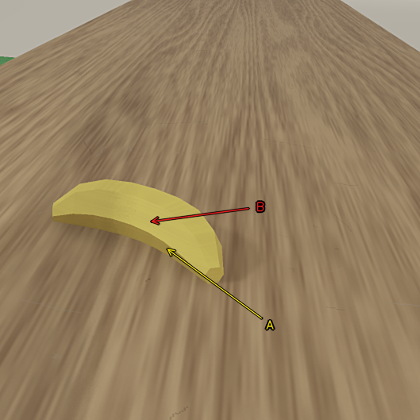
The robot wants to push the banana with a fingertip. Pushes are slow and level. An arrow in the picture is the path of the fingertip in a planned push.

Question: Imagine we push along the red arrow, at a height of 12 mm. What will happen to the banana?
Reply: It slides, and turns clockwise by about 20° (seen from above).
